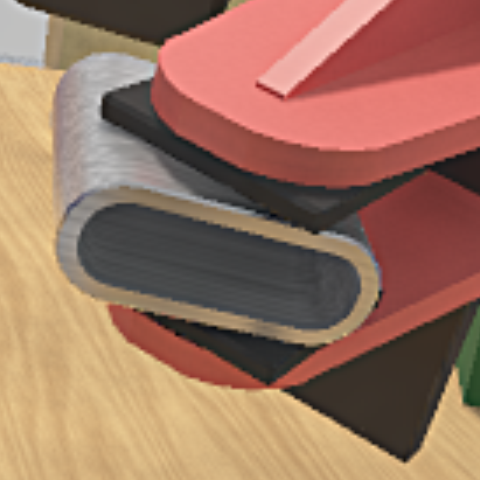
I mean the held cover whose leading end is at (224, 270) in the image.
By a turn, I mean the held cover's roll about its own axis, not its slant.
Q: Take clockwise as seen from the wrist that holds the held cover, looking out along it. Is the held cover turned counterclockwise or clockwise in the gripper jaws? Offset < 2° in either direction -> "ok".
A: Counterclockwise
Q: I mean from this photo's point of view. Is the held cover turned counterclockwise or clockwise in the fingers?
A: Clockwise
